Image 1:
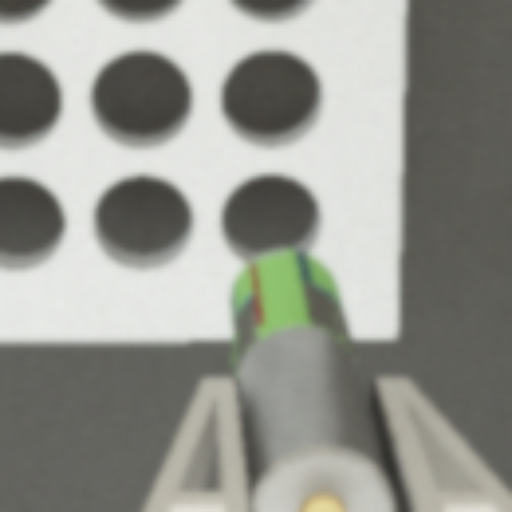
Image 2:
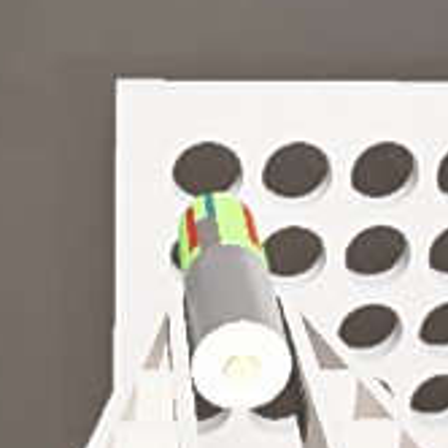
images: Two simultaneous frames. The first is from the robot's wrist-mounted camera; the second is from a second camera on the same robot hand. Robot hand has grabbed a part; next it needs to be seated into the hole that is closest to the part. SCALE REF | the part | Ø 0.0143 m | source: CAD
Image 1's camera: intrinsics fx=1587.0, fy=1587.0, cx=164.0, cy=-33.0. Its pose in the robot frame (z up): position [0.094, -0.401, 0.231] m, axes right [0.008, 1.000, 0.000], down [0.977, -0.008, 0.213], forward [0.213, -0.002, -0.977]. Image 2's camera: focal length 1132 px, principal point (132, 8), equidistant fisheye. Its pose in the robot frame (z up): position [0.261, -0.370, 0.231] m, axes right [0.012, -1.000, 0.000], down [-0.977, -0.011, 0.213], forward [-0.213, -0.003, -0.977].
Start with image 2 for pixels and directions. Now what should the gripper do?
It's lined up and straight, so slide it straight in.
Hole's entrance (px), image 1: (271, 221)
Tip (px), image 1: (284, 300)
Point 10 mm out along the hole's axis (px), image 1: (275, 248)
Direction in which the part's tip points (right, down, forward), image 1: [0.00, -0.21, 0.98]
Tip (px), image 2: (217, 228)
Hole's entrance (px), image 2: (207, 175)
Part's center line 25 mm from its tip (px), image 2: (227, 289)
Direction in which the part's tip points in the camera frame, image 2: [0.00, -0.21, 0.98]
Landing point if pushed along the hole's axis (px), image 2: (207, 175)
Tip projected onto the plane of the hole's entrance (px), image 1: (271, 222)

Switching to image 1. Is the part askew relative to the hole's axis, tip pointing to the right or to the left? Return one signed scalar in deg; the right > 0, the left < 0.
0
